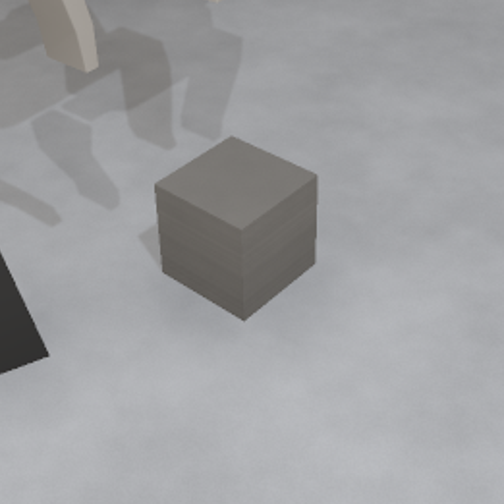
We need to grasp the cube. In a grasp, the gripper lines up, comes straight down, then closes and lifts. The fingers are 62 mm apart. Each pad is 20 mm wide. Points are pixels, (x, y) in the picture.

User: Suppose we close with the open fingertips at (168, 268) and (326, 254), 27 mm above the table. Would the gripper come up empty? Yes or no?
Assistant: Yes
